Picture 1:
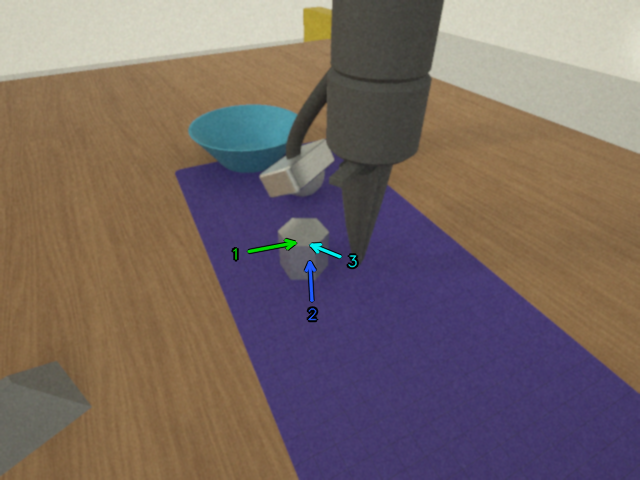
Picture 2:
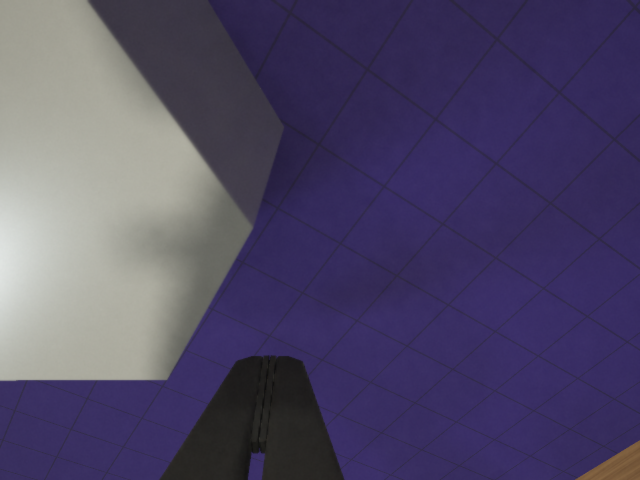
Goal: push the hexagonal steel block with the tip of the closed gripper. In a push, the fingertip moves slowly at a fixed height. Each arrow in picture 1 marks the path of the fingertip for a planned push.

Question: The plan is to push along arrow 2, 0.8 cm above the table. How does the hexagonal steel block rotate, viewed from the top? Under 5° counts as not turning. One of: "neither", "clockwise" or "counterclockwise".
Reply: counterclockwise

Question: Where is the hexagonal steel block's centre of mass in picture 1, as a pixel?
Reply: [303, 248]
